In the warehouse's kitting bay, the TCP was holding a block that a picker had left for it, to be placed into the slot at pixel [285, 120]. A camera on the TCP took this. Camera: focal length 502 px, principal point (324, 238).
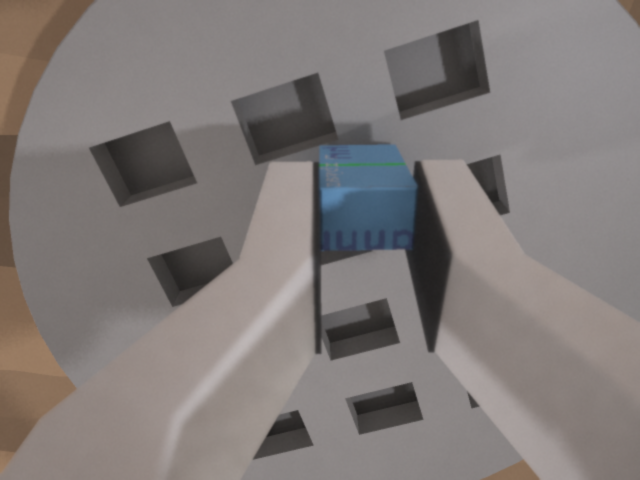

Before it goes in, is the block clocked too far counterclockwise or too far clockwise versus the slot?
clockwise

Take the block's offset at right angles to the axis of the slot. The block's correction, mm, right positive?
-15.1 mm

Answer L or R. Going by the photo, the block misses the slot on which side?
R

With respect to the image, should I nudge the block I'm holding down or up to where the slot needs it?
up

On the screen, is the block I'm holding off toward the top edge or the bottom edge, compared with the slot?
bottom
